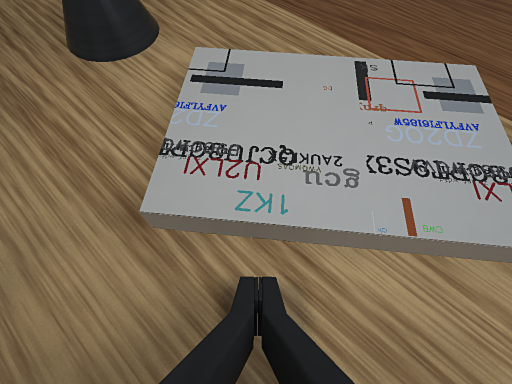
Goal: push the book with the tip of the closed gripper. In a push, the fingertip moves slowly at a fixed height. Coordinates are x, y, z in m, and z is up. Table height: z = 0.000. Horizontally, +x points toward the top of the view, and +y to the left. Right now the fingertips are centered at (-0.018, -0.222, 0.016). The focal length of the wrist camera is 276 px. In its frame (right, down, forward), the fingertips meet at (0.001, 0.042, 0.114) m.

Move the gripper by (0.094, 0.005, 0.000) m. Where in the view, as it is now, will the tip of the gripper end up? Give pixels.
(248, 122)

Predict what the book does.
It slides, and turns clockwise by about 30° (seen from above).

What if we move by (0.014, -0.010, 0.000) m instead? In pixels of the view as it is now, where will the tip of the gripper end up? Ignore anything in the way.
(279, 258)

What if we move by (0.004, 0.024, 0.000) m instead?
(201, 283)

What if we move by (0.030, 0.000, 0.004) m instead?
(257, 222)

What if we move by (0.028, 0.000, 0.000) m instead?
(257, 229)

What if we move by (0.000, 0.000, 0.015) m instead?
(258, 285)
